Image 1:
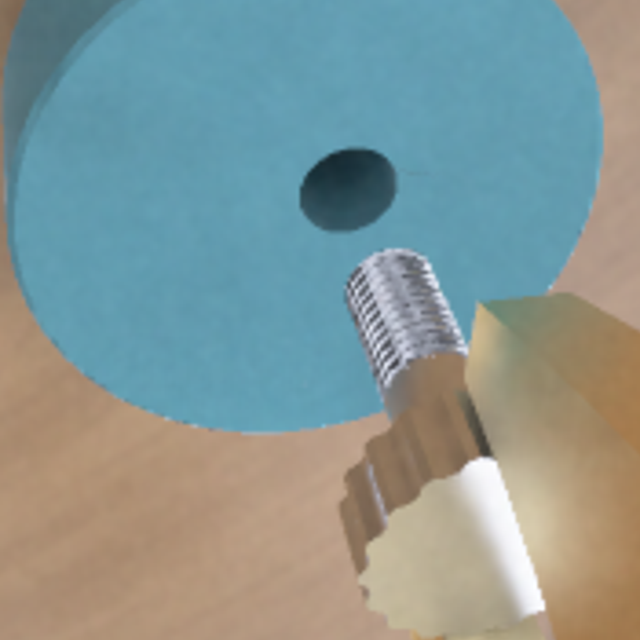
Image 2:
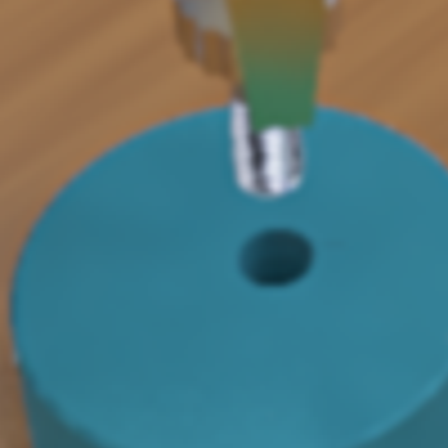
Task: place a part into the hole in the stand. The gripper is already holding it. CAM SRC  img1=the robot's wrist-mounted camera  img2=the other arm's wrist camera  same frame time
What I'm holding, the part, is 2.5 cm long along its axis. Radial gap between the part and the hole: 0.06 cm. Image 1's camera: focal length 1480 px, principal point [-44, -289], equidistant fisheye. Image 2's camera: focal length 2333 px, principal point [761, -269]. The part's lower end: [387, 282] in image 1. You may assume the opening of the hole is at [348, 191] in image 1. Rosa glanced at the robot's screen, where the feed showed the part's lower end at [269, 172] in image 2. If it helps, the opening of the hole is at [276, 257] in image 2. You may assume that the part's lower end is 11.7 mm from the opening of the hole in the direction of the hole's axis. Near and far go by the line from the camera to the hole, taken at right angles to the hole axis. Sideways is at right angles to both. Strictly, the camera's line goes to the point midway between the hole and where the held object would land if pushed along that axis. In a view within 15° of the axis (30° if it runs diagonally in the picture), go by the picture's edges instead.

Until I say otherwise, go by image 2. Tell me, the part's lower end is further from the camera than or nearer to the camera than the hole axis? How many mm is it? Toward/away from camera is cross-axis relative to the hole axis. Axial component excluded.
0.2 mm further

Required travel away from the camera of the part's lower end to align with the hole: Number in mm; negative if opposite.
-0.2
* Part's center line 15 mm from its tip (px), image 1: [448, 432]
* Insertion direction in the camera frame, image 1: [0.01, -0.24, 0.97]
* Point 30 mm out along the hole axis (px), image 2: [260, 32]
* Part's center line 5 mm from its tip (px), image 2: [267, 135]
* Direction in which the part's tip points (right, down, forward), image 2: [-0.08, 0.79, 0.61]
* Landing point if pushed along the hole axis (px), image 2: [275, 256]
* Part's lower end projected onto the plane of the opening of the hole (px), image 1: [348, 188]

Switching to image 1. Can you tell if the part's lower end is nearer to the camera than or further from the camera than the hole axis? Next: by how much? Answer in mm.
0.2 mm nearer

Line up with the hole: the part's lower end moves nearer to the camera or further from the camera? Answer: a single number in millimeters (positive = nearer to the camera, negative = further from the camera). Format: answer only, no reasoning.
-0.2
